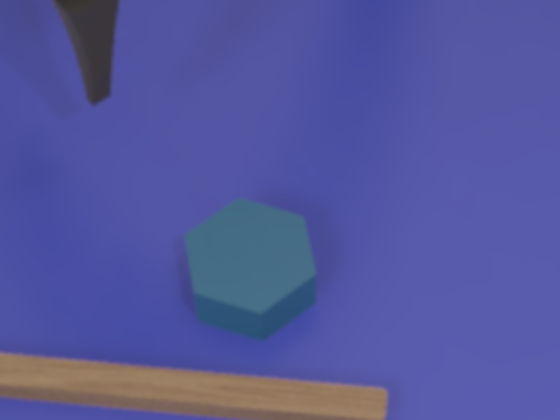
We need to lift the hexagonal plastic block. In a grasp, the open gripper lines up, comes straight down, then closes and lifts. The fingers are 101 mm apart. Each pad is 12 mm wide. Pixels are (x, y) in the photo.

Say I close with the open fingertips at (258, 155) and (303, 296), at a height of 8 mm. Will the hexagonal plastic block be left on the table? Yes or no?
Yes
